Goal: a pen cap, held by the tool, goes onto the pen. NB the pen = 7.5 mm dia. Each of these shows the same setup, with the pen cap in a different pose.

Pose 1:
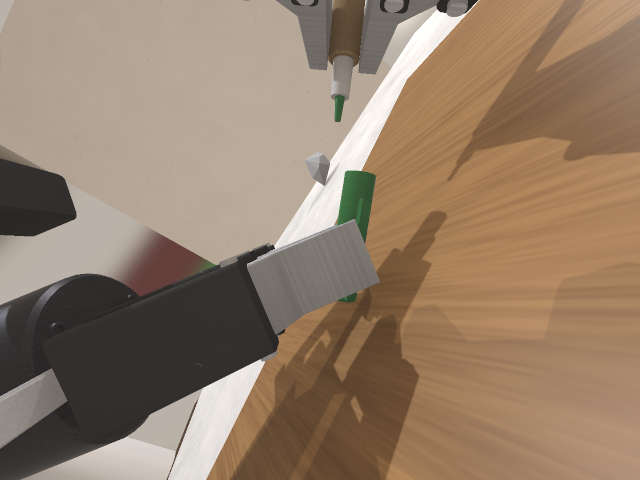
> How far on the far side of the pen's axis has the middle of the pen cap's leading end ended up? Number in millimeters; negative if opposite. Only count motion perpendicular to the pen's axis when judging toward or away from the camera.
-8
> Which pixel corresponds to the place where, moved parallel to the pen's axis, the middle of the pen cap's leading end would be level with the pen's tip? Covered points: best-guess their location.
(366,114)

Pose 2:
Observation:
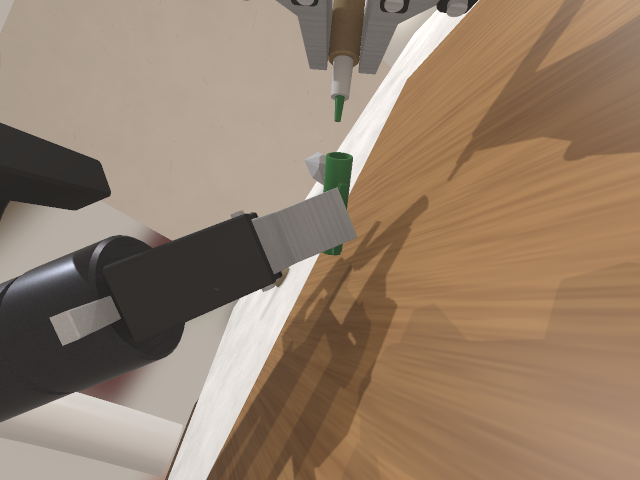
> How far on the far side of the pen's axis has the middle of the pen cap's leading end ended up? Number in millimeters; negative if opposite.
5
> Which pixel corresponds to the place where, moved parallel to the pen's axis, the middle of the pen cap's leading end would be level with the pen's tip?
(342,126)

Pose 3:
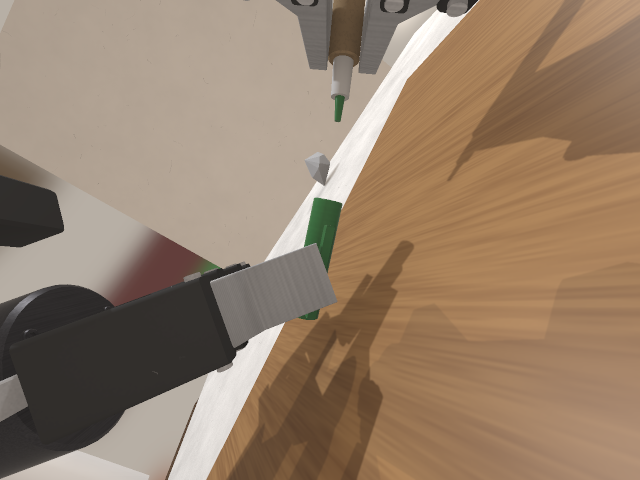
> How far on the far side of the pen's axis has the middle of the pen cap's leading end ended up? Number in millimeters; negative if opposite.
-2
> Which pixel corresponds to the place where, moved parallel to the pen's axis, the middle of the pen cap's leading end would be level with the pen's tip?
(336,118)

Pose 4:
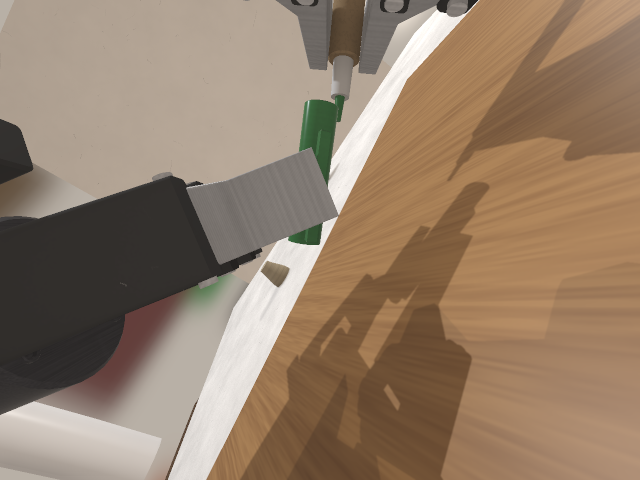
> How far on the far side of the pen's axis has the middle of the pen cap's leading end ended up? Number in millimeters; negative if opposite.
-16
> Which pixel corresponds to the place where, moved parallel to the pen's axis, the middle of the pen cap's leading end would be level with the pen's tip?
(321,101)

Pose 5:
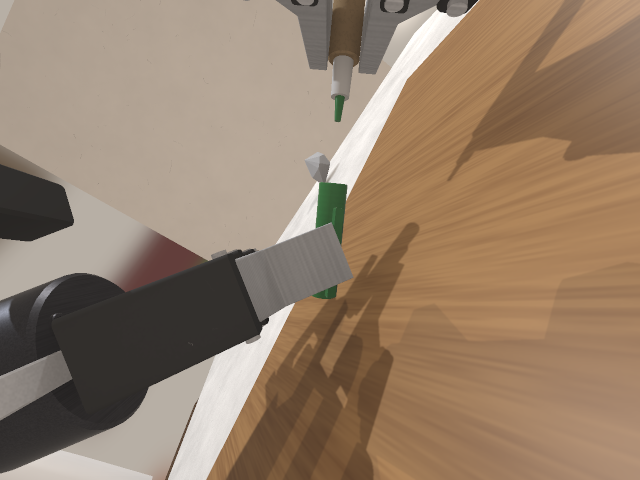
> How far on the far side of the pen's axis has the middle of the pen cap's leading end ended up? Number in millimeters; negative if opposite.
2
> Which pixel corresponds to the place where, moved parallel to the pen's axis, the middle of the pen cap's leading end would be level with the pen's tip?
(339,122)

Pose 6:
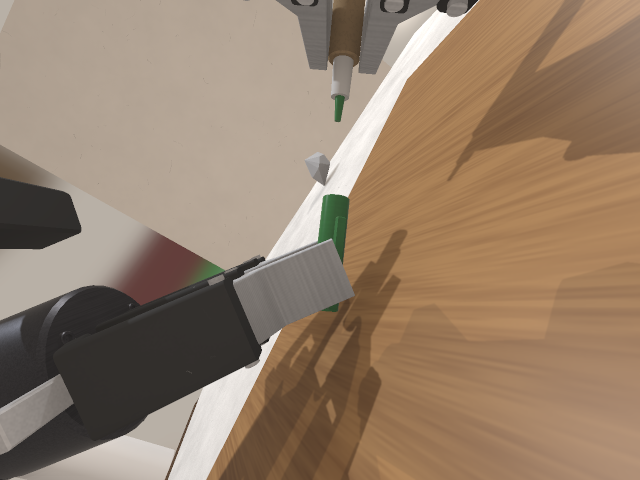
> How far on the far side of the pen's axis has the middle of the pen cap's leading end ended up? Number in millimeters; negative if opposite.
7
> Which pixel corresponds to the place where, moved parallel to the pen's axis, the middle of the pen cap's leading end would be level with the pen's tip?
(343,128)

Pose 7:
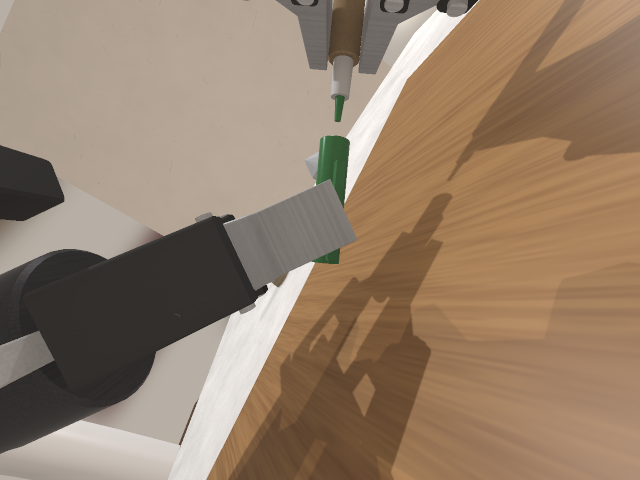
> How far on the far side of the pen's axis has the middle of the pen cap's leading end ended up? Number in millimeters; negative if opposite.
-3
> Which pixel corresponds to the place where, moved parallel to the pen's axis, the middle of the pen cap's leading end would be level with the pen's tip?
(337,117)

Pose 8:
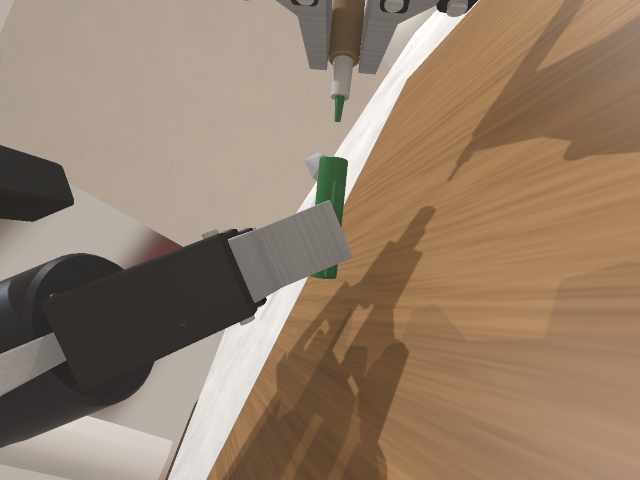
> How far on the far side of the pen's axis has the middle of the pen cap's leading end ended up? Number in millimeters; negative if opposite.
0
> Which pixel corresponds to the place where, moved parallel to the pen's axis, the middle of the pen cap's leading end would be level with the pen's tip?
(337,121)
